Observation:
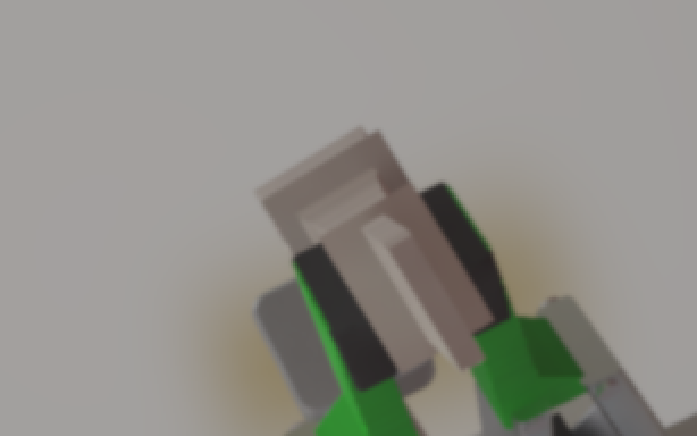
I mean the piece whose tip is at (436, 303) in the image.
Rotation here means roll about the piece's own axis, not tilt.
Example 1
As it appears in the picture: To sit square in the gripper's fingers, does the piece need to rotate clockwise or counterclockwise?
Clockwise
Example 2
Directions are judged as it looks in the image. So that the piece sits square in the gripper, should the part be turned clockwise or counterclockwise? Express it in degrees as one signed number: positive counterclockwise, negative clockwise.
-4
